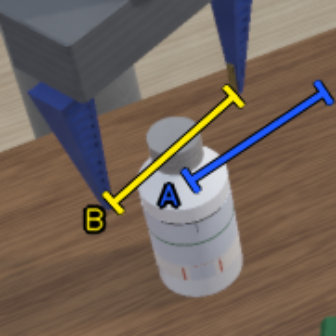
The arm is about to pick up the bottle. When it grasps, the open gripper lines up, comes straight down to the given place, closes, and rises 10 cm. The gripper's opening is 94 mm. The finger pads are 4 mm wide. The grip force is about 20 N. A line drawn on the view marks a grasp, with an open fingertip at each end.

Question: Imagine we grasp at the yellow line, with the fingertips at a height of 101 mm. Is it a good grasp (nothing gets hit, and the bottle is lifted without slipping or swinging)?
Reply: Yes.
